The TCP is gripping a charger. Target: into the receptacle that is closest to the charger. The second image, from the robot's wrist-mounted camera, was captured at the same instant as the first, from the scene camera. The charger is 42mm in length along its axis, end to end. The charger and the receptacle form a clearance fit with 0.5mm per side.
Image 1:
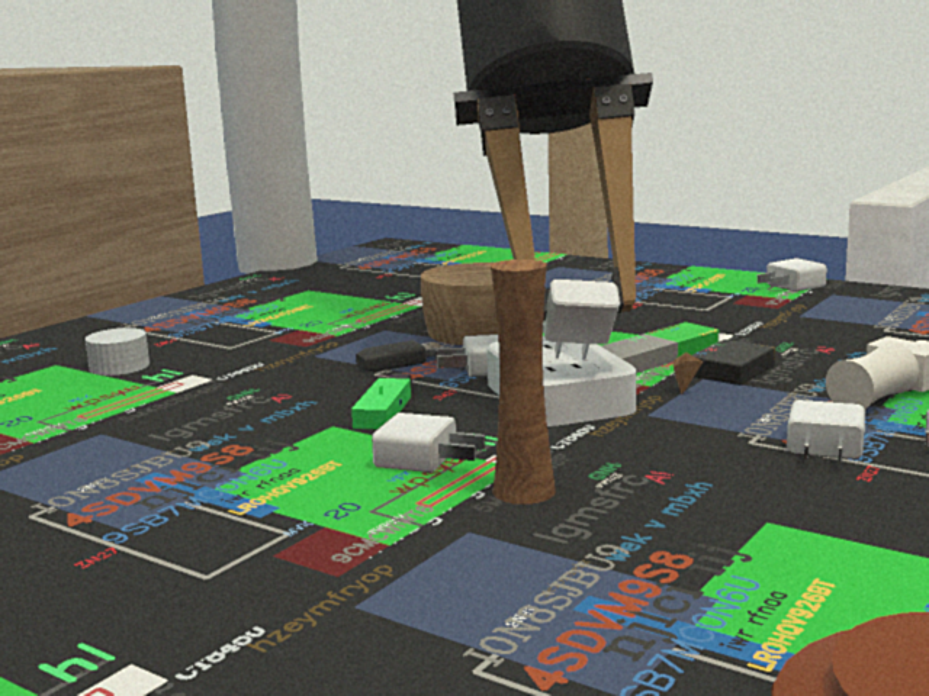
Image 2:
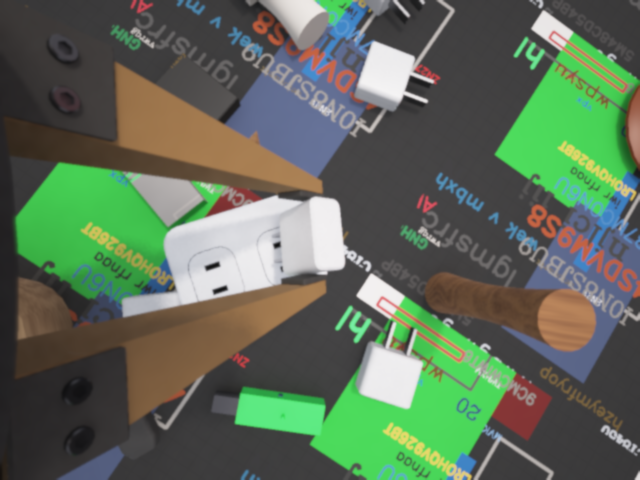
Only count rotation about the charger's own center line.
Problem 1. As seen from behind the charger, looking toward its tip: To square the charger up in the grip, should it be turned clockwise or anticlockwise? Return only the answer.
Anticlockwise
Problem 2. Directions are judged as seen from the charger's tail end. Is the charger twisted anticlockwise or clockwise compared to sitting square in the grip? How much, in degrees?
Clockwise, 3.3 degrees
